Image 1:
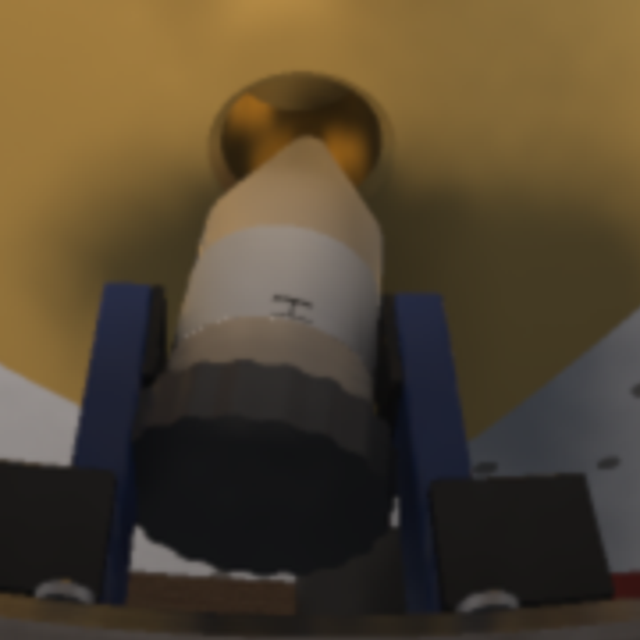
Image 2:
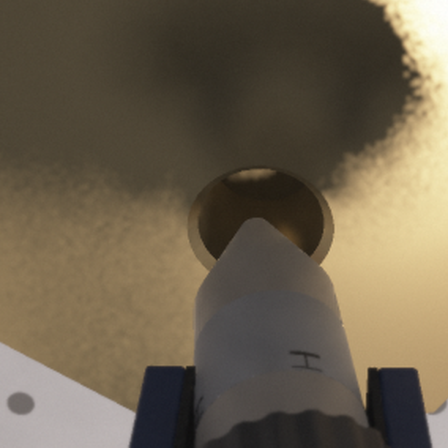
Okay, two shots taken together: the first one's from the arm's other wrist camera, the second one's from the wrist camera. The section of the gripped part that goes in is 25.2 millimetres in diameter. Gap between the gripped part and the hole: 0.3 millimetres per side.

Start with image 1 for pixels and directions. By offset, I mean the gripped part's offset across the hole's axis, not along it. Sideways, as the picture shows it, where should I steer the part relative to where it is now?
Further left
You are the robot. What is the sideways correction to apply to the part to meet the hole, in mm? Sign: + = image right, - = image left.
-1 mm
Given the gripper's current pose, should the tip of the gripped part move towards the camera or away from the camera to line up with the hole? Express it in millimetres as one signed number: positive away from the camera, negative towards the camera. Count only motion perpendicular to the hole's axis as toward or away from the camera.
0
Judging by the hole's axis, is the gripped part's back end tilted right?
No
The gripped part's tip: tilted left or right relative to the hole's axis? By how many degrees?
Right, 6.5°
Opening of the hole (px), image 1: [301, 150]
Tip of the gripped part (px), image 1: [308, 153]
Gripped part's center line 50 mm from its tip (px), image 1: [269, 386]
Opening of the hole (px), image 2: [260, 229]
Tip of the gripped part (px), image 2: [255, 230]
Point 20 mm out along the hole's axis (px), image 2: [257, 295]
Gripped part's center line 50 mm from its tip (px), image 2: [281, 435]
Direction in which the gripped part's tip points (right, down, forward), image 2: [-0.12, -0.36, 0.92]
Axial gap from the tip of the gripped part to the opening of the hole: 1 mm
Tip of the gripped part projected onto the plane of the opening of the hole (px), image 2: [255, 229]
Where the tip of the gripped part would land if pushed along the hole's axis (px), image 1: [308, 151]
